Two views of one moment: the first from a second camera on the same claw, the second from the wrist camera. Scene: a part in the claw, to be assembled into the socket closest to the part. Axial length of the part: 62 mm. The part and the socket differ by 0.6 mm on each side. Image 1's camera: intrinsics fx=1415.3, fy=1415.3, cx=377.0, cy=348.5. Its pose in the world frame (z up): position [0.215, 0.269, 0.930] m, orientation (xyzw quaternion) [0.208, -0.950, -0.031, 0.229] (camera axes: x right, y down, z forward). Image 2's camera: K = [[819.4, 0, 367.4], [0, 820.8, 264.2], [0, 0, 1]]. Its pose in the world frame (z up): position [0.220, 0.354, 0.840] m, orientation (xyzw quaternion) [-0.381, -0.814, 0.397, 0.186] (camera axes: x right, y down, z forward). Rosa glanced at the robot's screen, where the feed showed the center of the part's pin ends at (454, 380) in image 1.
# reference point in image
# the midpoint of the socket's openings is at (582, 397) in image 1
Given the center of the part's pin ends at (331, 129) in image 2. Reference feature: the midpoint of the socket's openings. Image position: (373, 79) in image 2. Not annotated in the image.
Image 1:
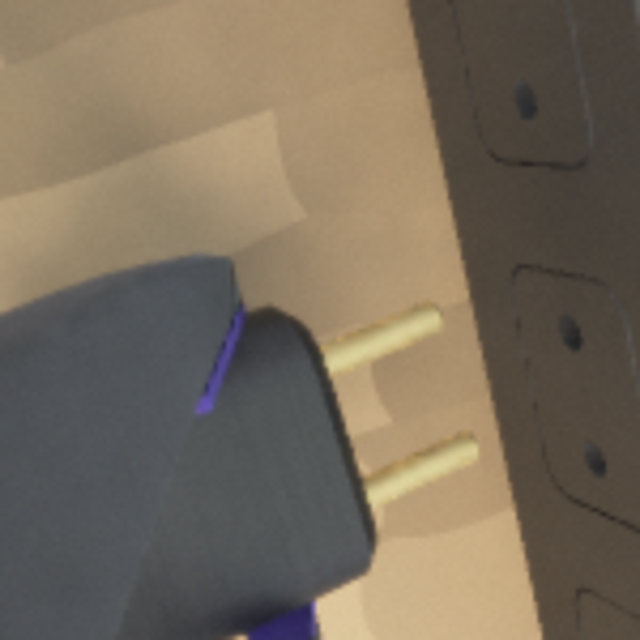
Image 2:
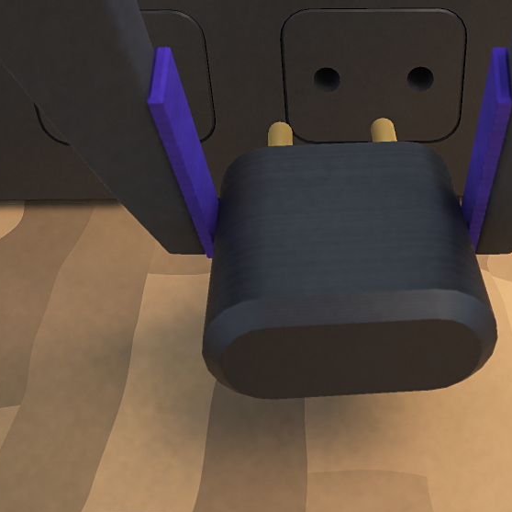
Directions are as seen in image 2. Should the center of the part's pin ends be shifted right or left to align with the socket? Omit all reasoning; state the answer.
Right
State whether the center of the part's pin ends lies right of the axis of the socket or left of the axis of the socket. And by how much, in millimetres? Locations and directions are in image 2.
8 mm left
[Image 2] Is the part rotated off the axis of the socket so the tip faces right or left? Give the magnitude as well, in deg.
4° left
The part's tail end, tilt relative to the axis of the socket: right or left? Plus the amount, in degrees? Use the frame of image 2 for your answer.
4° right
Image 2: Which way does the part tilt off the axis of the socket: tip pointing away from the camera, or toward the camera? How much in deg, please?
1° away
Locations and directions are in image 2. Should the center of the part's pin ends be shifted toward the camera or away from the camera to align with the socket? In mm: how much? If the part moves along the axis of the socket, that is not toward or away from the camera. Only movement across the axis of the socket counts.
1 mm toward
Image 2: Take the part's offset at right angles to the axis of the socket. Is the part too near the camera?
No
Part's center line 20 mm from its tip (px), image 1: (324, 438)
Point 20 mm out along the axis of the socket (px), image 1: (459, 444)
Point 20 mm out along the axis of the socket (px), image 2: (376, 127)
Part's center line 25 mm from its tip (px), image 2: (338, 202)
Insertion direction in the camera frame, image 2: [-0.02, -0.62, 0.79]
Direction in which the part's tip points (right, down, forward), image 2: [-0.08, -0.60, 0.79]
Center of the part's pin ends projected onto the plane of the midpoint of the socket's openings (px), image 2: (333, 86)
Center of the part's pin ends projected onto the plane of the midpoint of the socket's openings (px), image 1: (566, 339)
